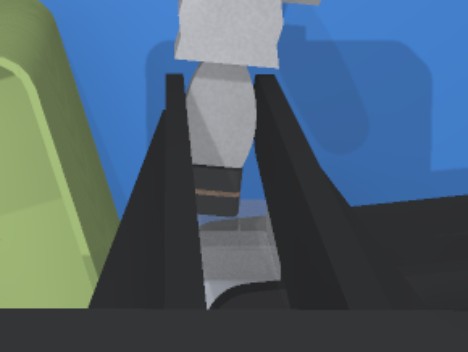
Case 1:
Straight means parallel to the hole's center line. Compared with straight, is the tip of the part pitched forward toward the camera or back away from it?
The tip is pitched forward toward the camera.
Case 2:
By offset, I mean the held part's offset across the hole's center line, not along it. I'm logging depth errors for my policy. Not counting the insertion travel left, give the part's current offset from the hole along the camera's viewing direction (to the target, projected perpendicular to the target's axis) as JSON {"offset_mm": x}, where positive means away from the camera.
{"offset_mm": -7.1}
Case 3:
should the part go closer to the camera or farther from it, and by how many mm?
farther from the camera, 7.1 mm
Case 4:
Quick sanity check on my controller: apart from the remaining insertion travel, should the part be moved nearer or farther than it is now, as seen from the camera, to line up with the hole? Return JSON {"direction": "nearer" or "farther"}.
{"direction": "farther"}
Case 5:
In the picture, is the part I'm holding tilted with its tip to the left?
Yes
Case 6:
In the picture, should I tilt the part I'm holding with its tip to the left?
No
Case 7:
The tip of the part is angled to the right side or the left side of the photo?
It is angled to the left side.
